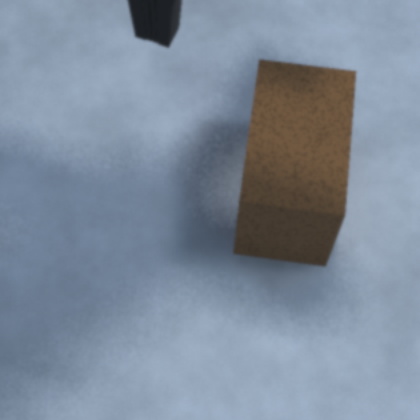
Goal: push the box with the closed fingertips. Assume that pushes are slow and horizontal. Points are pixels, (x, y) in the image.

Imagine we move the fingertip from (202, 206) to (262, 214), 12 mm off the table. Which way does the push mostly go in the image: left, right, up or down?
right

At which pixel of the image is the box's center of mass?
(293, 165)

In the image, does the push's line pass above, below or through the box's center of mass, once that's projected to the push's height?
Below it

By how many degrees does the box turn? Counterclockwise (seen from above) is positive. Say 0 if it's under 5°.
28
